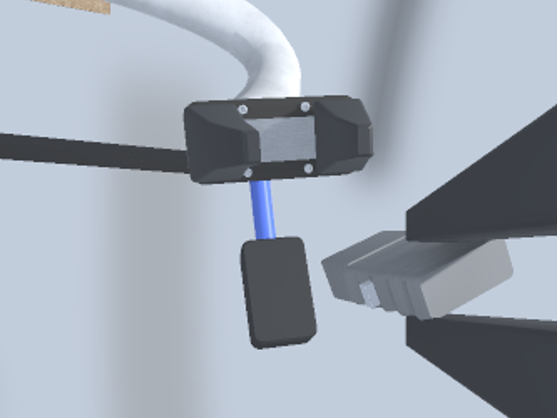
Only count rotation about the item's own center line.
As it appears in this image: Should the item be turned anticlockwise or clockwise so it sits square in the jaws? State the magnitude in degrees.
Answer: 24° clockwise

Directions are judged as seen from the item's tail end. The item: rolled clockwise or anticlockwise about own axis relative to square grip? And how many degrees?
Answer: 24° anticlockwise
